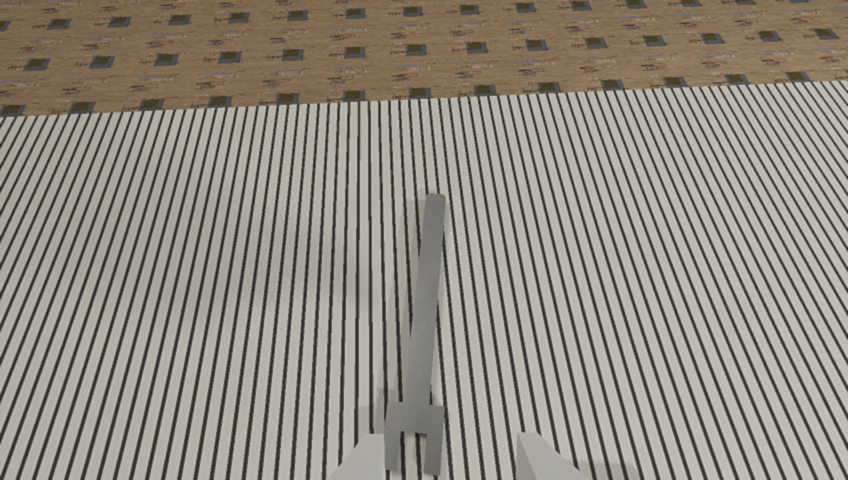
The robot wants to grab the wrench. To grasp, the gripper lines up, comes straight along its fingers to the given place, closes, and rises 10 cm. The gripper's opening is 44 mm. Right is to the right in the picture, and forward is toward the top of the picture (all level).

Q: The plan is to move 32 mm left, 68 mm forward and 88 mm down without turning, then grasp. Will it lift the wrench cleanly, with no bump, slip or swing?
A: No.

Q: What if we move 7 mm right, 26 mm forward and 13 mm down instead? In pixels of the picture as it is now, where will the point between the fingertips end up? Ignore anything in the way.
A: [463, 378]

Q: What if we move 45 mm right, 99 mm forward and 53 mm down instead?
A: [516, 253]

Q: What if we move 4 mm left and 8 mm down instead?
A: [436, 453]

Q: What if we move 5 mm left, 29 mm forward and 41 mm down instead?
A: [432, 379]

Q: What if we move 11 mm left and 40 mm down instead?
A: [417, 450]
